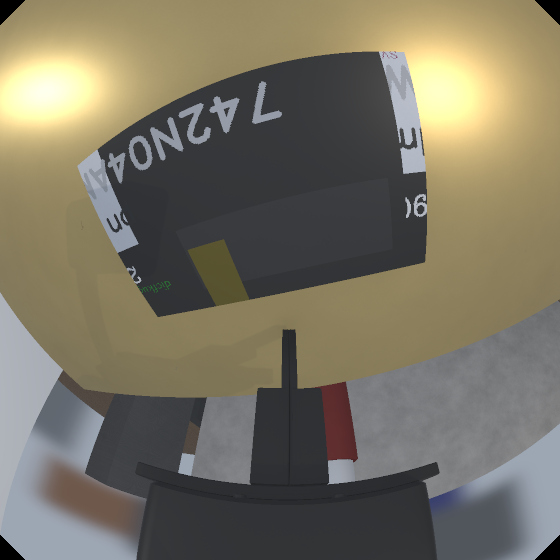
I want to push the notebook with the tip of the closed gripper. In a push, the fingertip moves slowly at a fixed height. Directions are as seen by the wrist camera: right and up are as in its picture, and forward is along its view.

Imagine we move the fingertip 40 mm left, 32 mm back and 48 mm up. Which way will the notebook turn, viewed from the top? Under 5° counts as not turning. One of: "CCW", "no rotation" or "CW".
CW
